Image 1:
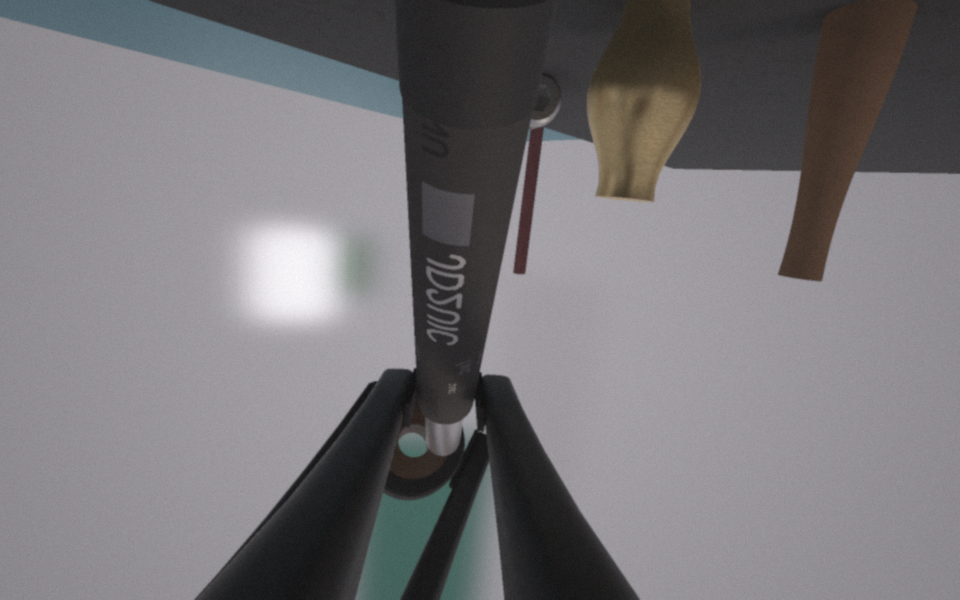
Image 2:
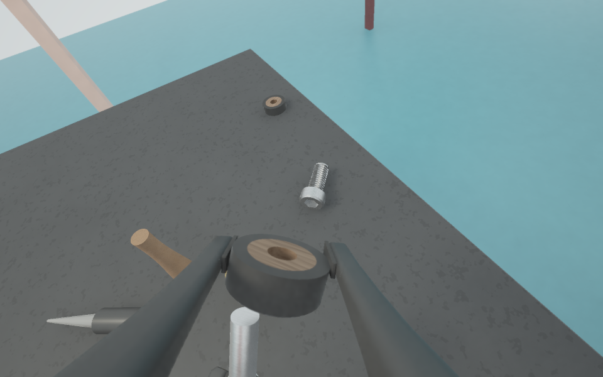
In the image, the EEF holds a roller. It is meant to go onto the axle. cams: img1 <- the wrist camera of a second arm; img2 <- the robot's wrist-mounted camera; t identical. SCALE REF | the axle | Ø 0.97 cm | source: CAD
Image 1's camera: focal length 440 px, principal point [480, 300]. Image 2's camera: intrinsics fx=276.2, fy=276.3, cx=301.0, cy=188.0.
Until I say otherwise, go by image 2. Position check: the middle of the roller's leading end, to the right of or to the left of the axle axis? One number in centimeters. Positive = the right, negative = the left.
+0.9

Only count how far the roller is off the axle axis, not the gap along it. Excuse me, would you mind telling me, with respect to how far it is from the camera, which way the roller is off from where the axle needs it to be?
Too near the camera

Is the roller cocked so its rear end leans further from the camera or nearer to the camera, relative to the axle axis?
further

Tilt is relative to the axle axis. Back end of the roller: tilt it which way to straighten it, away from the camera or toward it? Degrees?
Toward the camera, 2.8°

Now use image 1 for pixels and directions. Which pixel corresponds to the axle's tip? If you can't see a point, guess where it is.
[442, 438]

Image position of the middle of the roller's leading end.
[414, 440]

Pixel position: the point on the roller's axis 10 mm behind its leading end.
[412, 446]

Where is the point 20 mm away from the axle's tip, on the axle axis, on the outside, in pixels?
[441, 459]

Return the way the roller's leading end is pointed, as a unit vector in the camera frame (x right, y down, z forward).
[0.21, -0.48, -0.85]

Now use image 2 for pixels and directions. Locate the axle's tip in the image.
[245, 316]

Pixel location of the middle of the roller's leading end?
[274, 287]

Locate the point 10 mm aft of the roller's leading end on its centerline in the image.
[280, 259]

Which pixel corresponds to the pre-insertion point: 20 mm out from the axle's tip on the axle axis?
[247, 262]

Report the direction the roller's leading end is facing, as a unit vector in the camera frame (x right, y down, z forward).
[-0.23, 0.96, 0.15]

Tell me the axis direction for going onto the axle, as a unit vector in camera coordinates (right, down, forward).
[-0.08, 0.97, 0.22]

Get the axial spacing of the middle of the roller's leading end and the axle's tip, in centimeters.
1.2 cm

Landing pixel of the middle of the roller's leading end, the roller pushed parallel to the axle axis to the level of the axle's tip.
[271, 318]

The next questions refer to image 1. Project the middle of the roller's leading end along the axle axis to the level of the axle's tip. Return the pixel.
[413, 426]
